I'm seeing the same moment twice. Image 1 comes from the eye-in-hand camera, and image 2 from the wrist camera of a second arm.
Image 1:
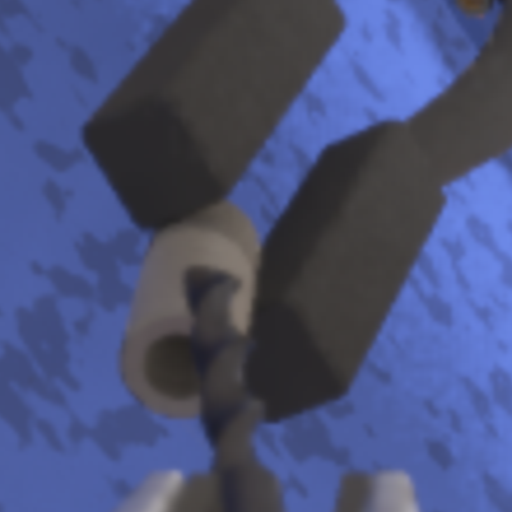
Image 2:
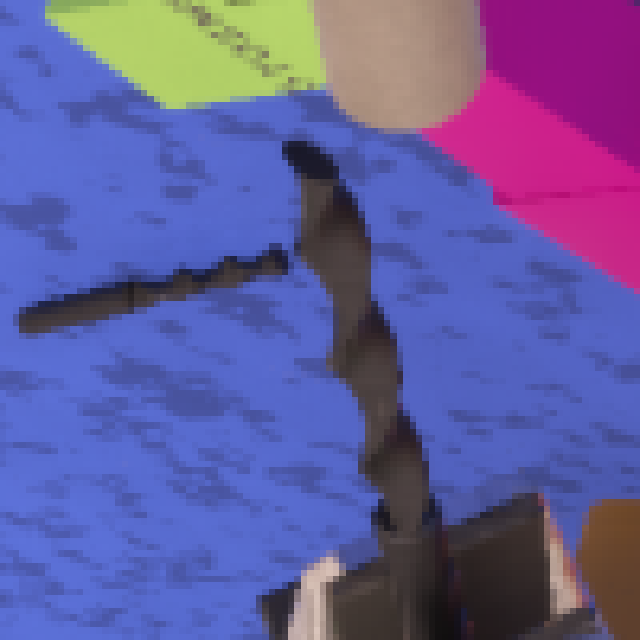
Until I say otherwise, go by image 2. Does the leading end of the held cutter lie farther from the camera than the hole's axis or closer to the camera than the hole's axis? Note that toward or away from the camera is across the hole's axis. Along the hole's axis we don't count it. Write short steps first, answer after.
Image 2: leading end at [310, 160], hole at [406, 69]
Image 1: leading end at [212, 279], hole at [178, 366]
Let g be the gap along the axis, d the offset away from image 2's camera, and s the offset to the right in image 2
s ≈ -5.6 mm
In image 2 it looks 3.7 mm out along the axis: 0.57 g - 0.82 d - 0.02 s = 3.7
In image 1 it looks -6.1 mm out along the axis: 0.42 g + 0.43 d + 0.8 s = -6.1
Solving: g = 0.4 mm, d = -4.1 mm
Answer: closer

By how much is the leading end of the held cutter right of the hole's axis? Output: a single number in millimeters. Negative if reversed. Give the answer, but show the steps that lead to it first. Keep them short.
Leading end at [310, 160], hole at [406, 69]
Gap along the axis ≈ 0.4 mm
Pushed straight in, it lands at [309, 156]
Its miss has a component of 112.4 px left
Scale that way ≈ 19.94 px/mm
Offset = 112.4 / 19.94 = 5.6 mm
Answer: -5.6

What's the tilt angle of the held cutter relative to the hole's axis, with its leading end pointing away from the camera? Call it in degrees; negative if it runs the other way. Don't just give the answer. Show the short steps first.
Leading end at [310, 160]
30 mm back along its center line: [401, 500]
If it were straight, that would be at [373, 446]
The difference has a component of 60.8 px closer to the camera
At about 15.55 px/mm, that's 60.8 / 15.55 = 3.9 mm
Its rear end leans asin(3.9 / 30) = 7° that way, so its leading end points farther from the camera
Answer: +7
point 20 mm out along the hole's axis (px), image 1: [149, 502]
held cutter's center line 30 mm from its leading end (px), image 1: [244, 481]
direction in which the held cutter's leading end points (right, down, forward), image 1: [-0.20, -0.47, 0.86]
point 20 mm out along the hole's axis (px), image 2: [441, 272]
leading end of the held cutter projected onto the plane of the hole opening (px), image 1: [212, 277]
